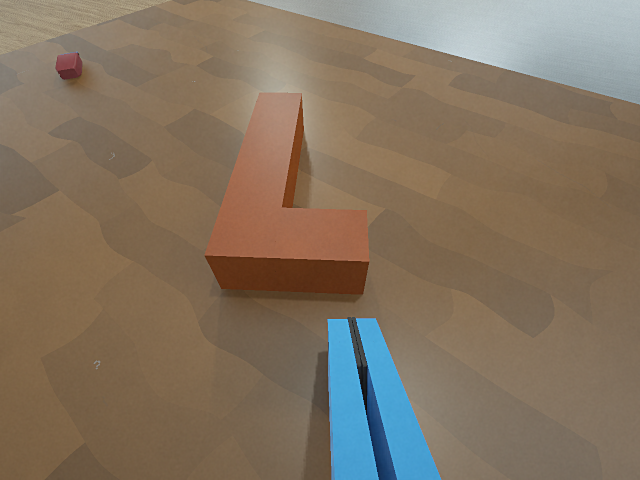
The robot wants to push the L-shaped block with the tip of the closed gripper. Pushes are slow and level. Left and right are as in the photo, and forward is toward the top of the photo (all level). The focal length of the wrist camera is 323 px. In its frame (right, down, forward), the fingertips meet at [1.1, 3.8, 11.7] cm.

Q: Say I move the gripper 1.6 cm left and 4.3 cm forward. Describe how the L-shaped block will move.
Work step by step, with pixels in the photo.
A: The push goes from [351, 345] to [308, 250].
In the photo, it goes mostly up.
The center of mass is at [278, 189].
The push's line passes through the center of mass.
Pushing up, through the center of mass, slides it with almost no turn.
Answer: It slides along with almost no turn.

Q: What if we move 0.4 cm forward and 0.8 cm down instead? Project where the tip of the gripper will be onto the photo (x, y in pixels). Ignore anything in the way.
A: [349, 342]

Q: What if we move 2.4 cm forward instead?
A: [347, 286]

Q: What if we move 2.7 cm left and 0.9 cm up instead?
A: [273, 336]
